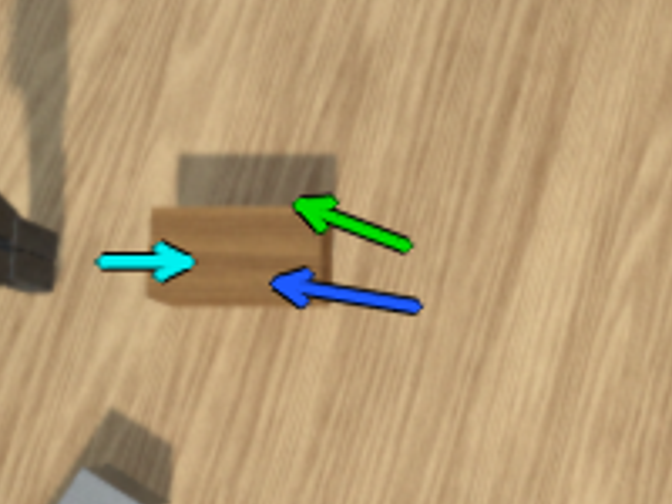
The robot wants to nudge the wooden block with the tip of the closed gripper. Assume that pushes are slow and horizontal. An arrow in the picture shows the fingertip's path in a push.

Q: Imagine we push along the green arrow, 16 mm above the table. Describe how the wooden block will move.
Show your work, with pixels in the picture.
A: The push goes from (405, 245) to (301, 205).
In the picture, it goes mostly left.
The center of mass is at (244, 258).
The push's line passes above the center of mass.
Pushing left, above the center of mass, turns it counterclockwise.
Answer: It slides, and turns counterclockwise by about 15° (seen from above).
